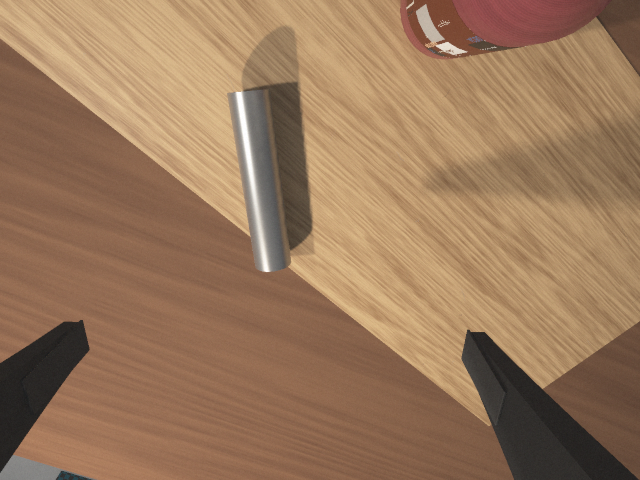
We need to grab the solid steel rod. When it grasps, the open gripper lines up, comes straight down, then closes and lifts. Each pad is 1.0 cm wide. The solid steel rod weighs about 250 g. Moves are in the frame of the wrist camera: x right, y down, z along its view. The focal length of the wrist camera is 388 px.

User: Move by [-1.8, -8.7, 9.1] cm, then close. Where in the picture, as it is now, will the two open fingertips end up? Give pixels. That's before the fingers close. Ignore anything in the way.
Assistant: [158, 122] and [364, 128]

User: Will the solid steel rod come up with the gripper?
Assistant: Yes

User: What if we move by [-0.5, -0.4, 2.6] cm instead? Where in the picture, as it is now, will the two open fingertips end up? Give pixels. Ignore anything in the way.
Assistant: [115, 304] and [421, 312]

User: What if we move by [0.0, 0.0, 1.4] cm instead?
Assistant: [113, 324] and [447, 332]

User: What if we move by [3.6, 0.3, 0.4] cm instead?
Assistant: [218, 343] and [581, 352]

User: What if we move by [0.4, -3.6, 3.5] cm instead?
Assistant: [153, 214] and [438, 223]

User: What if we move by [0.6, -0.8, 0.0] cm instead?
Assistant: [109, 306] and [486, 315]

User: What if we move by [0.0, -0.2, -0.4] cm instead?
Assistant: [78, 330] and [468, 339]
